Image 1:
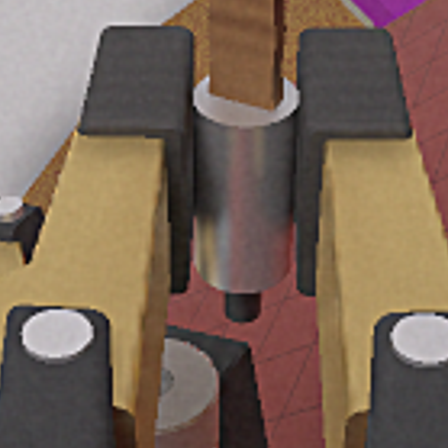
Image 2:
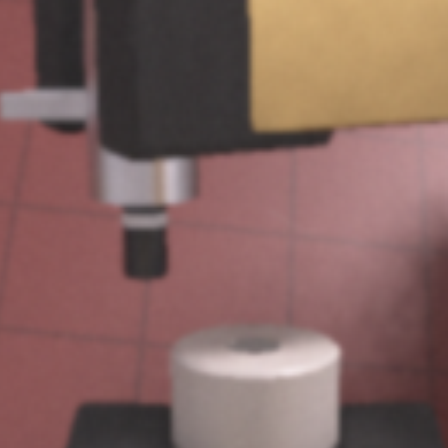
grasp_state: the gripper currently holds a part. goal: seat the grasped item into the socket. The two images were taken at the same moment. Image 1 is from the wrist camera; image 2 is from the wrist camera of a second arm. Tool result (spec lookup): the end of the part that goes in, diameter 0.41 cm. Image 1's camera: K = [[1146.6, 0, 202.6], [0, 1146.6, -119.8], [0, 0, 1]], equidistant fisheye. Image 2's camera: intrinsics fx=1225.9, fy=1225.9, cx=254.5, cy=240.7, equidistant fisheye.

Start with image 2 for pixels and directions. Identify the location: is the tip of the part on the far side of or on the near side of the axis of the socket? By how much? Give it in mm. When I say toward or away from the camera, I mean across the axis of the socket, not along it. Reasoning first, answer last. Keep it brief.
Image 2: leading end at (145, 275), socket at (255, 346)
Image 1: leading end at (242, 311), socket at (151, 381)
Let g be the gap along the axis, d the offset away from image 2's camera, and s the offset to the right in image 2
s ≈ -9.5 mm
In image 2 it looks 6.3 mm out along the axis: 0.96 g + 0.29 d + 0.01 s = 6.3
In image 1 it looks 10.1 mm across the axis (right is positive): 0.88 d - 0.48 s = 10.1
Solving: g = 4.8 mm, d = 6.3 mm
=> 6.3 mm to the far side
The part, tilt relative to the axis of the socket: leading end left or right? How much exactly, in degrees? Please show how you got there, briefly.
Leading end at (145, 275)
10 mm back along its center line: (143, 164)
If it were straight, that would be at (143, 164)
The difference has a component of 0.0 px right
At about 11.32 px/mm, that's 0.0 / 11.32 = 0.0 mm
Its tail end leans asin(0.0 / 10) = 0° that way
=> 0°
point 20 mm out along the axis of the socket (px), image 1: (144, 242)
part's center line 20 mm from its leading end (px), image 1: (244, 164)
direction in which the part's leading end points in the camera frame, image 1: [0.01, 0.92, 0.39]
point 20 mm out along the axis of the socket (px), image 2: (255, 113)
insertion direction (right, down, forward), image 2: [0.00, 0.98, 0.21]
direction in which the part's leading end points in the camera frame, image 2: [0.00, 0.98, 0.21]
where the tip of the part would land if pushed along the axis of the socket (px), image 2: (146, 326)
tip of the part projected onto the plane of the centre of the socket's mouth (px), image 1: (241, 341)
